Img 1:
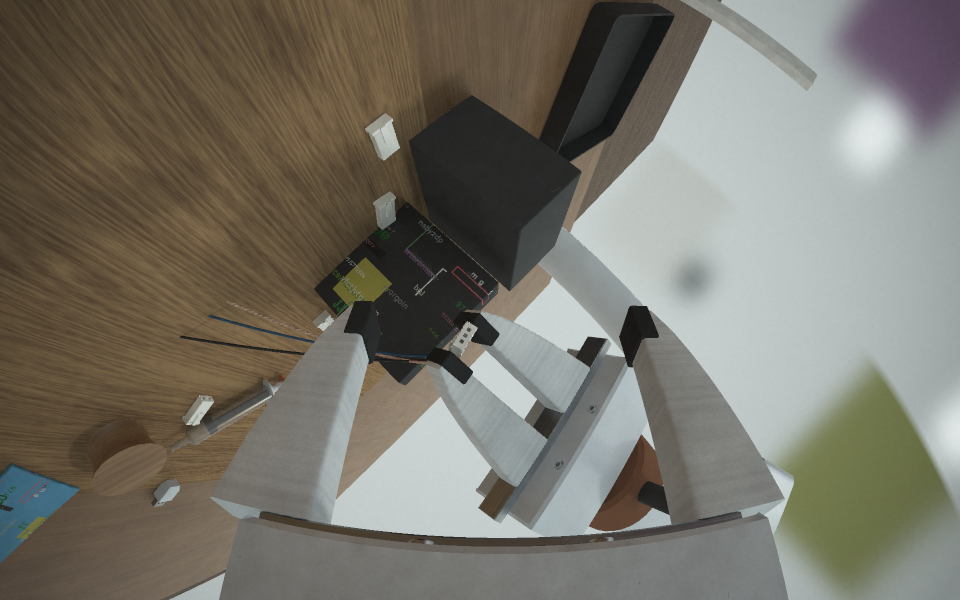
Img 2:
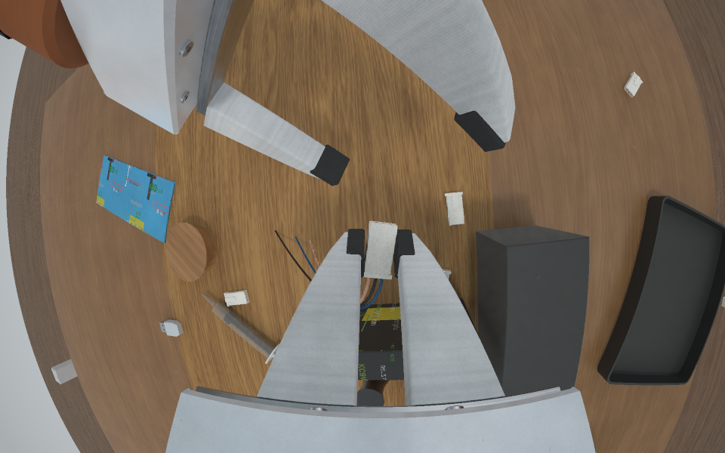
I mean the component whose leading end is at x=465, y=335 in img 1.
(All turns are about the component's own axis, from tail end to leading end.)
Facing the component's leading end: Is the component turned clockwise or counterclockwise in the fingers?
Counterclockwise
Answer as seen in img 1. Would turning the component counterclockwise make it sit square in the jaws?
No
